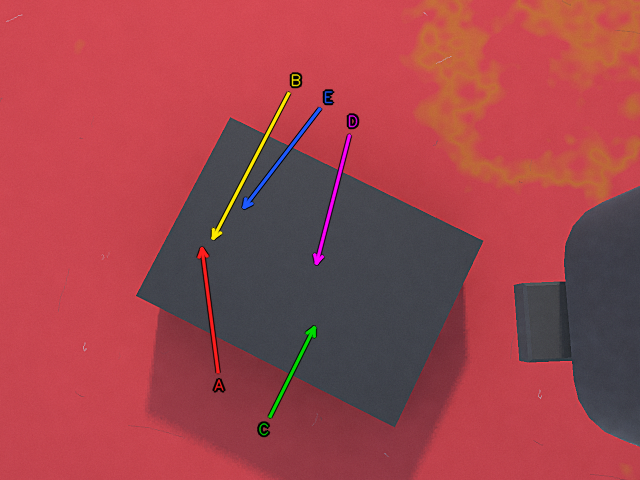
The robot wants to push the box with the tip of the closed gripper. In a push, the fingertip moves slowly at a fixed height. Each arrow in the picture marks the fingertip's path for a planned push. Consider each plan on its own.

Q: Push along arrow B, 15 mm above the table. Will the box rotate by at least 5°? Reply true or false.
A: true

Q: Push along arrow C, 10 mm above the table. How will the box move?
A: It slides, and turns counterclockwise by about 15° (seen from above).

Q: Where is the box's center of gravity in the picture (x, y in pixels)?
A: (311, 272)
